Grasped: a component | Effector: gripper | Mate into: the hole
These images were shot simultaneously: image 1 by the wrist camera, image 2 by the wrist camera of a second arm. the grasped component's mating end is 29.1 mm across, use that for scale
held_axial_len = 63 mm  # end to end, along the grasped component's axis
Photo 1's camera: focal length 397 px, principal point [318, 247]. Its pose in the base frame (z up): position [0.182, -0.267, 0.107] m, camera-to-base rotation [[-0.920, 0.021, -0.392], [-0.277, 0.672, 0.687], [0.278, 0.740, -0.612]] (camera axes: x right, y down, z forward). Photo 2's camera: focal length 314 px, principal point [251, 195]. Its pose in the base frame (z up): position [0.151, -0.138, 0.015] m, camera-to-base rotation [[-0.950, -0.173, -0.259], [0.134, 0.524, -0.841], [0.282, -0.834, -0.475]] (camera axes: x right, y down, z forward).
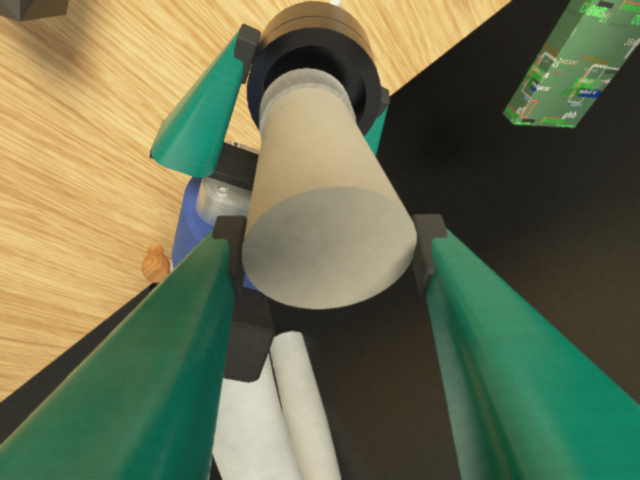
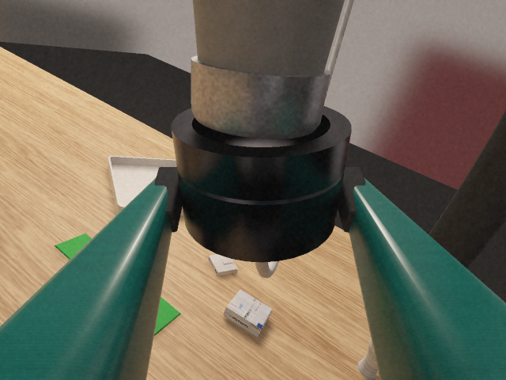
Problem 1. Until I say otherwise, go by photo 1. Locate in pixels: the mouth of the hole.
[314, 100]
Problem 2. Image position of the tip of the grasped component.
[305, 113]
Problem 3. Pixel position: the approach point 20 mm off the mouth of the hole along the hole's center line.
[313, 133]
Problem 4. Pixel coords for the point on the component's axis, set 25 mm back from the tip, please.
[312, 155]
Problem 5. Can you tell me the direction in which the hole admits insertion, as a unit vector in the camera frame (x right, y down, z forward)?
[0.00, -0.72, 0.70]
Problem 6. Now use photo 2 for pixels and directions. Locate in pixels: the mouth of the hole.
[260, 120]
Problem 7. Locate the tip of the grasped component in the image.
[255, 118]
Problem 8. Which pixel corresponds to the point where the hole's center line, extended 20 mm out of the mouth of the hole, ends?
[262, 26]
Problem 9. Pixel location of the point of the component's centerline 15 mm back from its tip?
[262, 46]
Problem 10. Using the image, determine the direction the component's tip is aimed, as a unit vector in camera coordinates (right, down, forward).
[-0.09, 0.87, 0.49]
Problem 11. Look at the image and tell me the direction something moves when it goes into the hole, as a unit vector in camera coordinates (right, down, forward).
[0.00, 0.85, 0.53]
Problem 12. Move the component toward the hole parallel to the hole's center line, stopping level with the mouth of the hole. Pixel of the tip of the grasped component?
[255, 125]
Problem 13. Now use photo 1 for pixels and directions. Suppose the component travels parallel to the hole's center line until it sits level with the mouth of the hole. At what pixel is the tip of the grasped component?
[305, 110]
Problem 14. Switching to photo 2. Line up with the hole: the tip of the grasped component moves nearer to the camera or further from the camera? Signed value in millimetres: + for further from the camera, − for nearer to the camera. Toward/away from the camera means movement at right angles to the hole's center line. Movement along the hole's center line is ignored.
4.1
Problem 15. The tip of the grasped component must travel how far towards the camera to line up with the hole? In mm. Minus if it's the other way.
-4.1
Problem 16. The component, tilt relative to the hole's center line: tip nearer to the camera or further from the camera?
Nearer
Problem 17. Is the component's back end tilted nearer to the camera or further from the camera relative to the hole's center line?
Further
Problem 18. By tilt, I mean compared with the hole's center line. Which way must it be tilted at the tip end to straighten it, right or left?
right
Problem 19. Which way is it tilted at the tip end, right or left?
left
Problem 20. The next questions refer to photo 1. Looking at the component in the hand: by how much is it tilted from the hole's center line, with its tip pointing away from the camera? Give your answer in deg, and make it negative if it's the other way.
0
